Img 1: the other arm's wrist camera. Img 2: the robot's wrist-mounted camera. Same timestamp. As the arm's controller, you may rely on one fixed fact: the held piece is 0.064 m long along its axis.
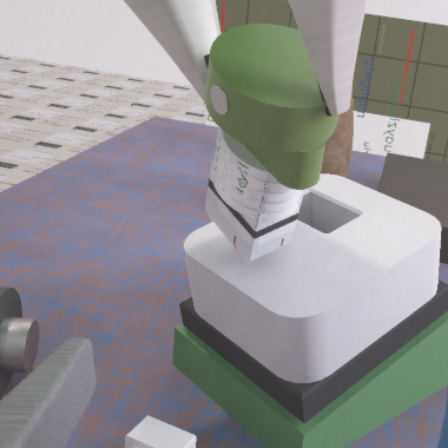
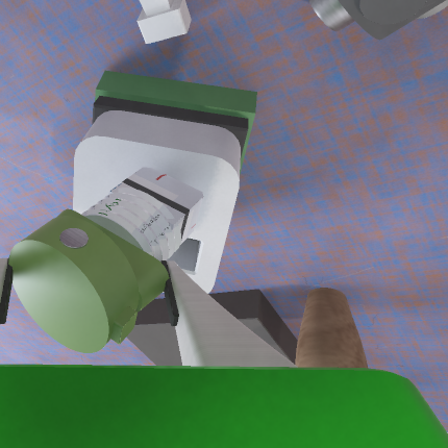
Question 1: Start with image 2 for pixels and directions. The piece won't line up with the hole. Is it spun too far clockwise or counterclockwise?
It's spun 3° too far clockwise.
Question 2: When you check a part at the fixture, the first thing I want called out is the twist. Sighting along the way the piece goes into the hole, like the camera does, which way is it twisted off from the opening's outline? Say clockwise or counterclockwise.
clockwise
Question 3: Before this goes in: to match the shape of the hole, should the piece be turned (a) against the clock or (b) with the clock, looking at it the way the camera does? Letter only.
a
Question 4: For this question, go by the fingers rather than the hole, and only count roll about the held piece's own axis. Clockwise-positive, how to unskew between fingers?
-4°
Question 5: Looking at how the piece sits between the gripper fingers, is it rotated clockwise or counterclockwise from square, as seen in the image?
Clockwise
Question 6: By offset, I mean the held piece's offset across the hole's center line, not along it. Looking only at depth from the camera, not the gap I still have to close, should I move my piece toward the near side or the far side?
Toward the far side.
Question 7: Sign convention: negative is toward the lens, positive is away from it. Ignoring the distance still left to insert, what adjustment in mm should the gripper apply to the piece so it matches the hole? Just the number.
32.4
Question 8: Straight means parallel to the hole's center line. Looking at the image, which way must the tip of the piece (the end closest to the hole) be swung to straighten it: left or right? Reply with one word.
left
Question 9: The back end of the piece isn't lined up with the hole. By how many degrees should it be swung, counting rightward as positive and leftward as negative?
+21°
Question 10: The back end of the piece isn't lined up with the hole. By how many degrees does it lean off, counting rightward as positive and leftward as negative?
-21°
